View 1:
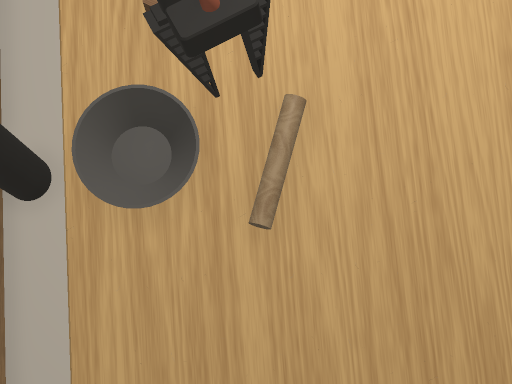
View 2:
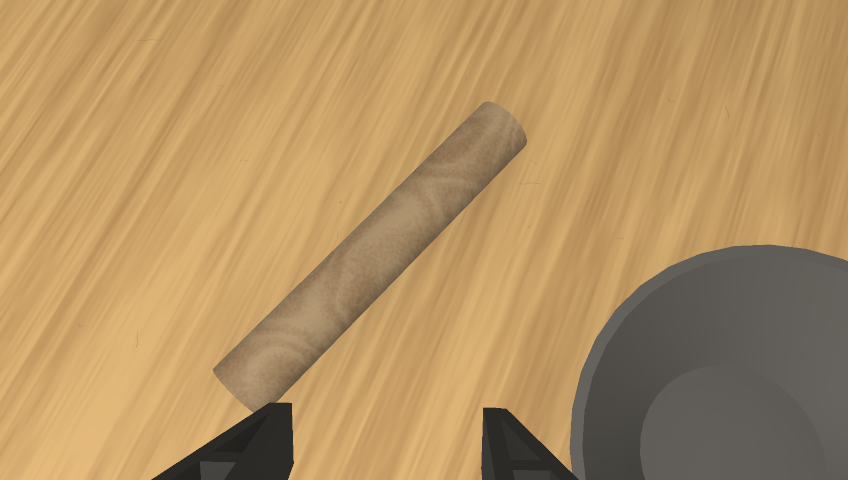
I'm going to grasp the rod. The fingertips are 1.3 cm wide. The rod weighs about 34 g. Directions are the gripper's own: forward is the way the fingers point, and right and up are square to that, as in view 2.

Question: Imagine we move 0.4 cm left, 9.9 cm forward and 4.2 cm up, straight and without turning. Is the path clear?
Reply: Yes
